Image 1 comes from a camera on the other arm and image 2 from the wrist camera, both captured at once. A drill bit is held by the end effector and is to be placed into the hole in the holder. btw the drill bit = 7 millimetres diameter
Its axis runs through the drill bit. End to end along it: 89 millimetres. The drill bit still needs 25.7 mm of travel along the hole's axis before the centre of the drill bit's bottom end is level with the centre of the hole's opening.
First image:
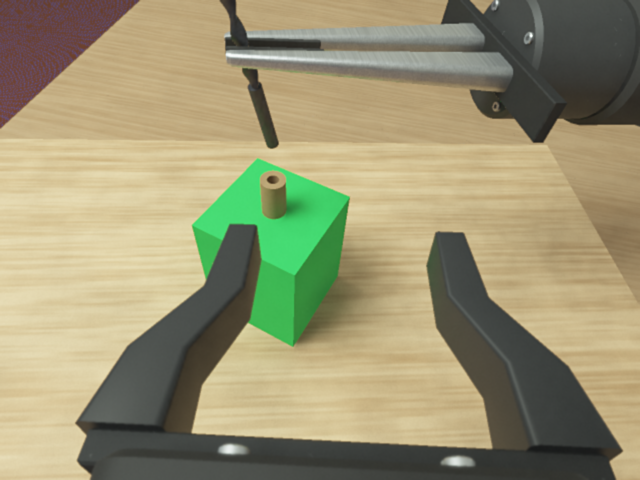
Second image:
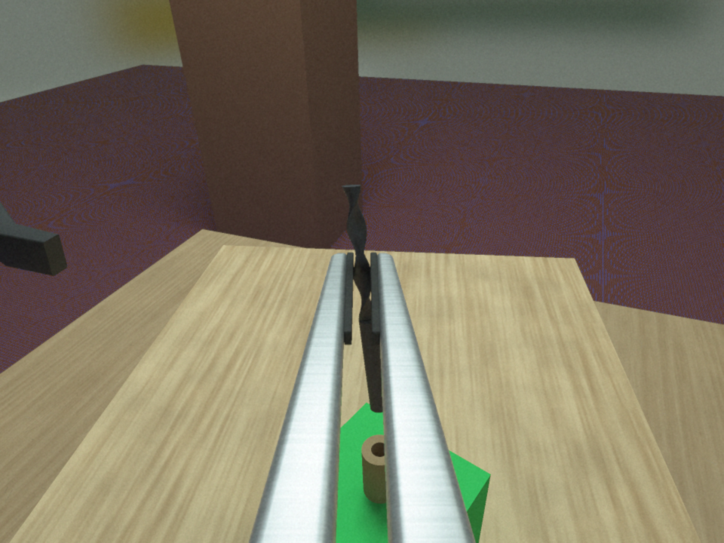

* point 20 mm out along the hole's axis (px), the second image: (379, 417)
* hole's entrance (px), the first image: (273, 179)
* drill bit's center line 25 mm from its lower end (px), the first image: (261, 109)
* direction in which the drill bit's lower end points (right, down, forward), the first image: [0.13, 0.52, 0.84]
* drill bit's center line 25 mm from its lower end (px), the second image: (372, 353)
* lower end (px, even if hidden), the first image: (273, 145)
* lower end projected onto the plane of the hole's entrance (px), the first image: (274, 179)
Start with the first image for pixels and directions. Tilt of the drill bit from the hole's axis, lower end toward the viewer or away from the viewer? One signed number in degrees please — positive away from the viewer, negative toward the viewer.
6
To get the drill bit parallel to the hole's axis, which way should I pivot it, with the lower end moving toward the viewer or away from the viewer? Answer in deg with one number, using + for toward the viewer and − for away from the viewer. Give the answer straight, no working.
6
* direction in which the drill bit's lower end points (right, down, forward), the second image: [0.12, 0.93, 0.35]
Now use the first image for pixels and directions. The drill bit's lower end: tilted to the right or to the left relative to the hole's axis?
right
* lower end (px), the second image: (379, 408)
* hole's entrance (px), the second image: (379, 449)
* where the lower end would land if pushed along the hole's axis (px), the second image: (379, 450)
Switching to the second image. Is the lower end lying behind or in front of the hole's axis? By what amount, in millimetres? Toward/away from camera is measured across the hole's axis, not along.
0.7 mm in front
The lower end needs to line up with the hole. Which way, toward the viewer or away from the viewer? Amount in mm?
0.7 mm away
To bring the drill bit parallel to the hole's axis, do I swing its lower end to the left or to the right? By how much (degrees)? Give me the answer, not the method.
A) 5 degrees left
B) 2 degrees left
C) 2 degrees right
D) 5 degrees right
A
